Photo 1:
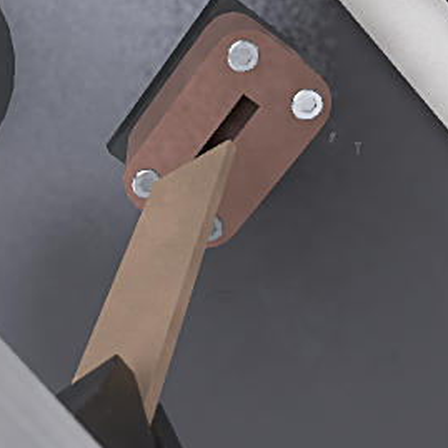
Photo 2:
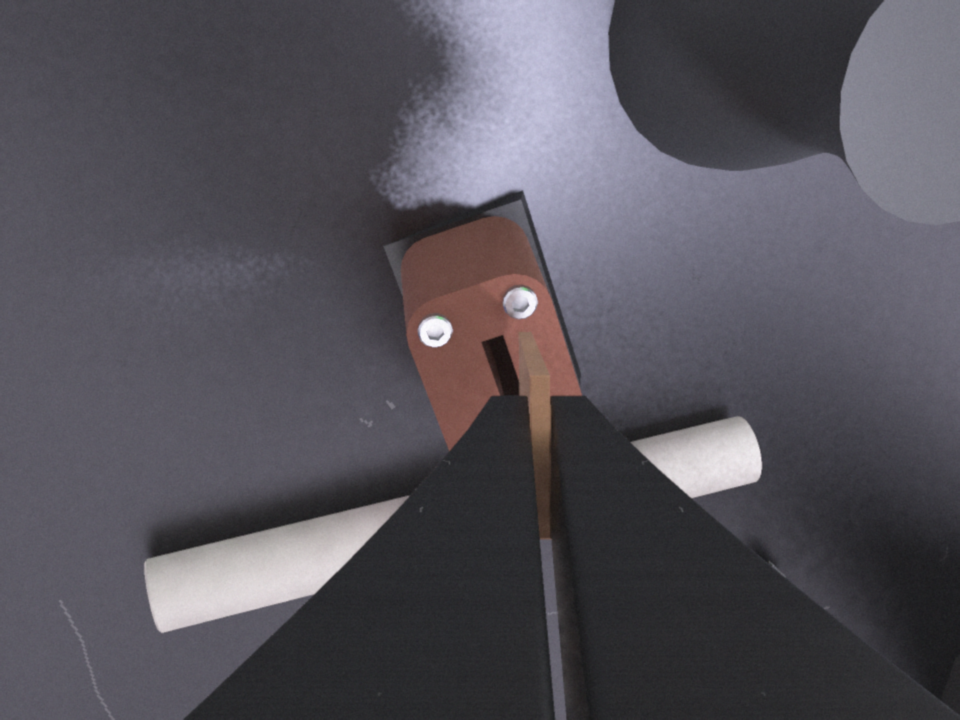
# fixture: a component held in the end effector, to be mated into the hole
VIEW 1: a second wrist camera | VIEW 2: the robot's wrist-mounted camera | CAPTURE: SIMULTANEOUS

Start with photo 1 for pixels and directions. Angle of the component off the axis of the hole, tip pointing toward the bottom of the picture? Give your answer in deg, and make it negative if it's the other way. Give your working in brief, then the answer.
Tip at (194, 164)
50 mm back along its center line: (133, 332)
If it were straight, that would be at (208, 250)
The difference has a component of 92.1 px toward the bottom of the picture
At about 6.22 px/mm, that's 92.1 / 6.22 = 14.8 mm
Its back end leans asin(14.8 / 50) = 17° that way, so its tip points toward the top of the picture
Final answer: -17
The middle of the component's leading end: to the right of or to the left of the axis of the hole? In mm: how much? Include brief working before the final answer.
Tip at (194, 164), hole at (220, 141)
Gap along the axis ≈ 11.1 mm
Pushed straight in, it lands at (192, 151)
Its miss has a component of 27.0 px left
Scale that way ≈ 4.97 px/mm
Offset = 27.0 / 4.97 = 5.4 mm
Final answer: 5.4 mm left
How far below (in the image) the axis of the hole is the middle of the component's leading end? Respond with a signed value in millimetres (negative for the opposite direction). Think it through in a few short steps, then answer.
Tip at (194, 164), hole at (220, 141)
Gap along the axis ≈ 11.1 mm
Pushed straight in, it lands at (192, 151)
Its miss has a component of 10.6 px toward the bottom of the picture
Scale that way ≈ 4.93 px/mm
Offset = 10.6 / 4.93 = 2.2 mm
Final answer: 2.2
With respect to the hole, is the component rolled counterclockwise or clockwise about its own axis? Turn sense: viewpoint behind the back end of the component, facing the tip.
Clockwise
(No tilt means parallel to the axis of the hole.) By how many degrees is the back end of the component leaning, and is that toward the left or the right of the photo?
12°, toward the left.
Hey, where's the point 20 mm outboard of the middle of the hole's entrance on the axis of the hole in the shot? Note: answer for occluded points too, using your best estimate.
(227, 165)
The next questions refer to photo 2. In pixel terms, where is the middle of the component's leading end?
(525, 383)
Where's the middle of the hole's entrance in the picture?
(508, 385)
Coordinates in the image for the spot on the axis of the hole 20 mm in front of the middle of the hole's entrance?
(522, 437)
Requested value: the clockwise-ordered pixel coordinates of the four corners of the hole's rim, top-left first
(481, 341), (503, 334), (534, 426), (513, 433)
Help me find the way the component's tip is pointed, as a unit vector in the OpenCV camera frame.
[0.02, -0.09, 1.00]
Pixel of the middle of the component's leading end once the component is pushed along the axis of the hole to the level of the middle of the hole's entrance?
(517, 357)
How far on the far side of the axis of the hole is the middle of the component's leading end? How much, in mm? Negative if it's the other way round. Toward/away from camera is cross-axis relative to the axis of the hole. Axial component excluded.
-5.0
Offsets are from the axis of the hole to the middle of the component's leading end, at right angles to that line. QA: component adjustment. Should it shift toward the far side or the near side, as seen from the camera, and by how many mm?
Far side, 5.0 mm
